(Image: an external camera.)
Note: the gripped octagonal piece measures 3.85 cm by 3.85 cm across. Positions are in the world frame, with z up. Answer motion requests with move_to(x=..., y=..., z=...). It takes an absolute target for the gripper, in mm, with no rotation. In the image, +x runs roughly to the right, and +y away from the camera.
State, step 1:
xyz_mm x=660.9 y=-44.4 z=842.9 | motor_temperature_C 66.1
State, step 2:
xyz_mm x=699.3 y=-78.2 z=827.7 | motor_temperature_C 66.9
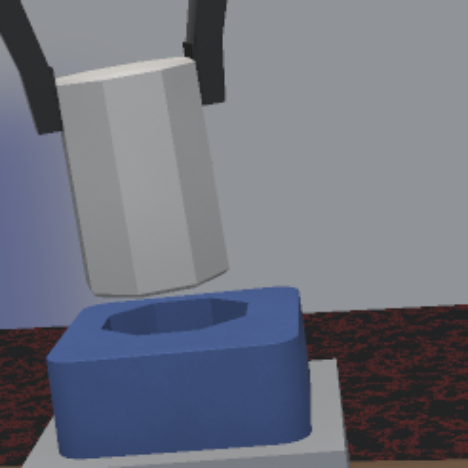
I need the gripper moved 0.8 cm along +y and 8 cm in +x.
move_to(x=779.3, y=-70.2, z=827.7)
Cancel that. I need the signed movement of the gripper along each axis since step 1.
x=38.4 y=-33.8 z=-15.2
